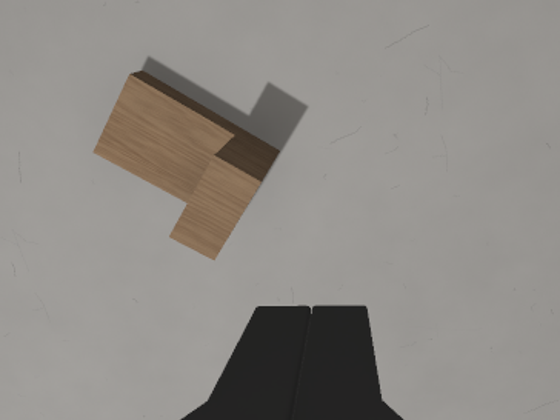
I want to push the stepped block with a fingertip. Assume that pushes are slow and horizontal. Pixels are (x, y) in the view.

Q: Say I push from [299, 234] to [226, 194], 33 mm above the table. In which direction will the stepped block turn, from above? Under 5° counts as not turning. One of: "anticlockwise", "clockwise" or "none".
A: none
